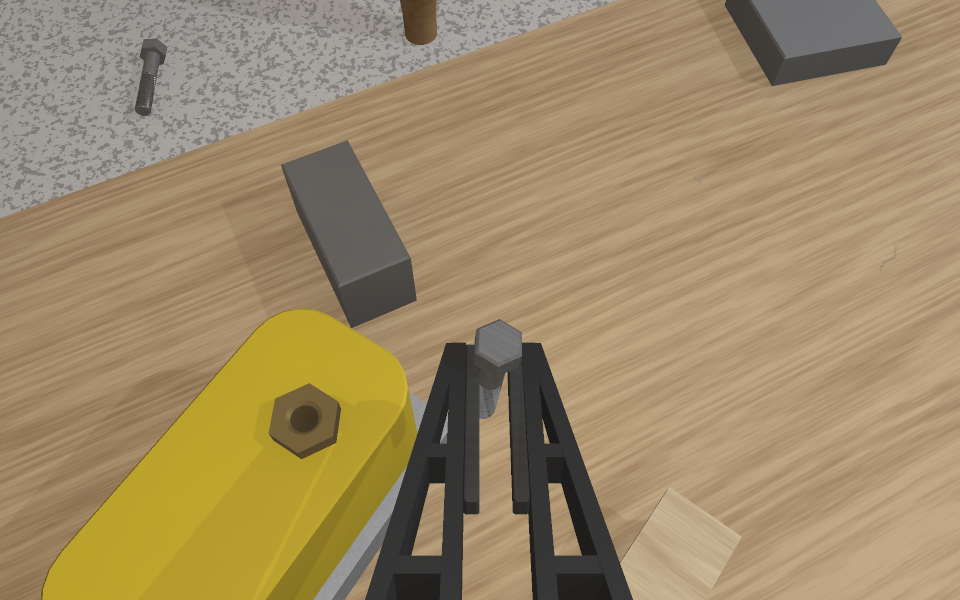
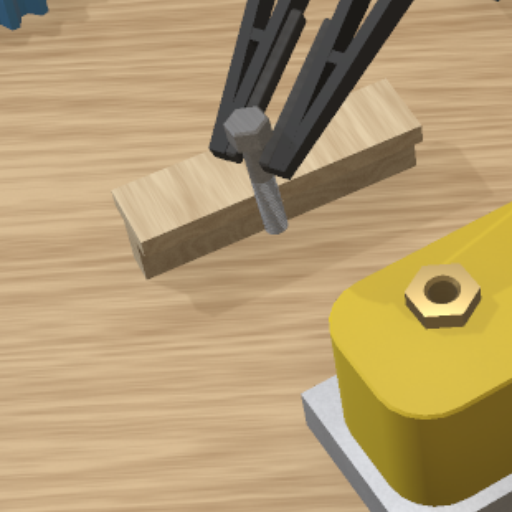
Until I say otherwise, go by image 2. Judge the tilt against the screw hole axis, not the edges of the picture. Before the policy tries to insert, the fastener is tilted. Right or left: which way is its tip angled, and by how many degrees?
Right, 4 degrees

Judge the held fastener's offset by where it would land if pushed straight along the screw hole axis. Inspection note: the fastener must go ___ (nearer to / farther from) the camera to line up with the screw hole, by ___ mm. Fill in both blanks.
Nearer to, 19.4 mm

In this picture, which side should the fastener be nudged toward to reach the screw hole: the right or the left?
It should be nudged toward the right.

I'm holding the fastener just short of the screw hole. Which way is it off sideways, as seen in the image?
Left.

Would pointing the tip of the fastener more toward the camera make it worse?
Yes

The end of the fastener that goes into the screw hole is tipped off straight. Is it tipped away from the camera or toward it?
toward
